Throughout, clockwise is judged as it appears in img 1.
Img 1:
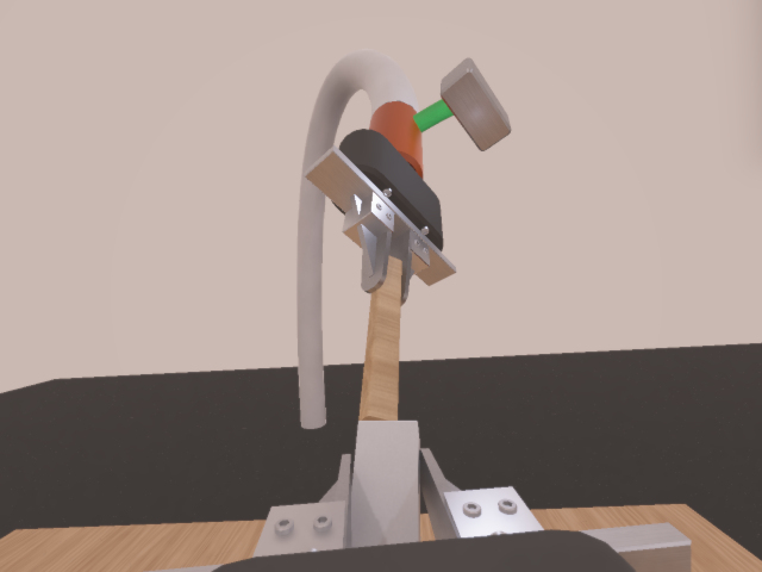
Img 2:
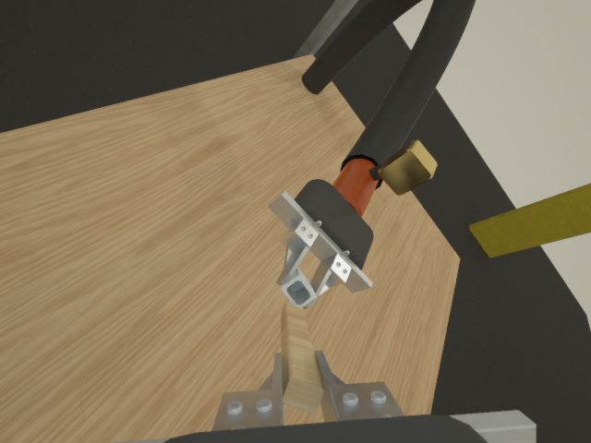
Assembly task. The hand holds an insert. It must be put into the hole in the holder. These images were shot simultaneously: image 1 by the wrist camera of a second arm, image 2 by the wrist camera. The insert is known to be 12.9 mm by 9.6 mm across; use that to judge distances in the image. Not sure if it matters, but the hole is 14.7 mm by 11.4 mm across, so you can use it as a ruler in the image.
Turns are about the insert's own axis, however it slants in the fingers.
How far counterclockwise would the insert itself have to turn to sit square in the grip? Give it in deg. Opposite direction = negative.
-22
